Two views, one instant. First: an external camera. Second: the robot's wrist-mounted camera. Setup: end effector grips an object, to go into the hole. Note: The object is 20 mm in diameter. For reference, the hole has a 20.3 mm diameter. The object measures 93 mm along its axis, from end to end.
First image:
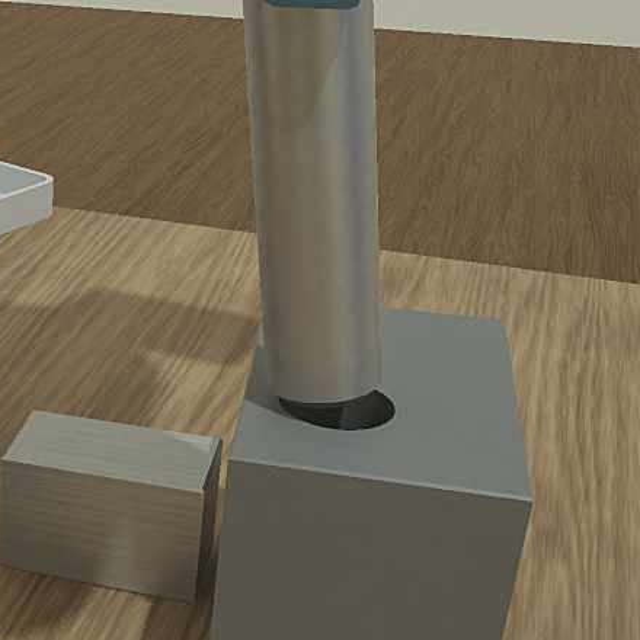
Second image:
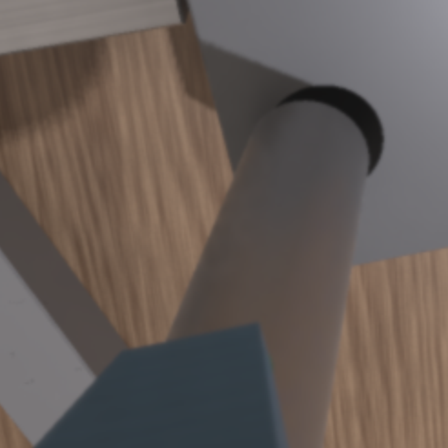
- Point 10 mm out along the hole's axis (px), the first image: (343, 353)
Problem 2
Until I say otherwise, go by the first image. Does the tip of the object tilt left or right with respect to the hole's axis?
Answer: Right
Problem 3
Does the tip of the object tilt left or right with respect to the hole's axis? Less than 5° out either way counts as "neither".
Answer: Right
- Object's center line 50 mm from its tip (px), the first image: (311, 114)
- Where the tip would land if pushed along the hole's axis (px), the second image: (309, 144)
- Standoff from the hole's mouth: 2.6 mm
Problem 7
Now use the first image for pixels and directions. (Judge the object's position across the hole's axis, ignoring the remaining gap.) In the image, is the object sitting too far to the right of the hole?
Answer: No
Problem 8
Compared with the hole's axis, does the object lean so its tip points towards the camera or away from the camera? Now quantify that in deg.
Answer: 0°
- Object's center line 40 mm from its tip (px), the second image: (269, 291)
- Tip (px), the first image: (323, 388)
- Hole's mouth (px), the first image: (336, 403)
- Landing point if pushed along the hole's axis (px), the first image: (321, 401)
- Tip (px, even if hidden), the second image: (309, 151)
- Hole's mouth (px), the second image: (323, 141)
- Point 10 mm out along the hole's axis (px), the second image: (325, 167)
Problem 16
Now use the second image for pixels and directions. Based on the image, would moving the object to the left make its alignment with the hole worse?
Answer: Yes
